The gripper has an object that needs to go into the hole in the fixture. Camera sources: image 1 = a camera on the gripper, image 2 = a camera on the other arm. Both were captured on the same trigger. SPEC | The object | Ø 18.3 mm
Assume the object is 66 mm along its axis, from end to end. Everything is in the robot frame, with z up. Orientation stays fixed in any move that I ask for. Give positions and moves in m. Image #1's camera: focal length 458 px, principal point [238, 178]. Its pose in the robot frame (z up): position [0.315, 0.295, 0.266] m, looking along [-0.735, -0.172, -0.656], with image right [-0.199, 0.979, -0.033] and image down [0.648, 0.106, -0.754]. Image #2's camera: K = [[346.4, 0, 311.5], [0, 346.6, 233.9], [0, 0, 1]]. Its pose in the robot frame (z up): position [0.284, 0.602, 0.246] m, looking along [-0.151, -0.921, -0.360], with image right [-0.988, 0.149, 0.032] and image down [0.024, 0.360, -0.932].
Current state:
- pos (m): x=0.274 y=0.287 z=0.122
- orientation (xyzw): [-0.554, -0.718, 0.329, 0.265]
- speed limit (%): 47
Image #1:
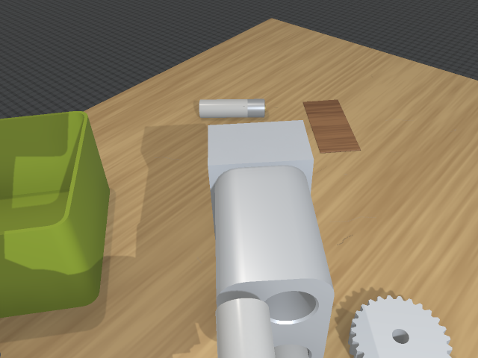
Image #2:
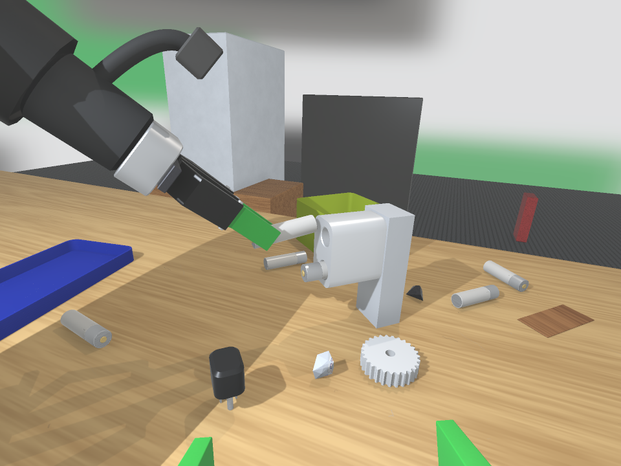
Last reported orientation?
[-0.554, -0.718, 0.329, 0.265]
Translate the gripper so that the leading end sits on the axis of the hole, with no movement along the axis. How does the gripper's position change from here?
x=-0.004 y=0.017 z=-0.009
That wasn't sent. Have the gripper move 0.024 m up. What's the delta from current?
x=0.000 y=0.000 z=0.024
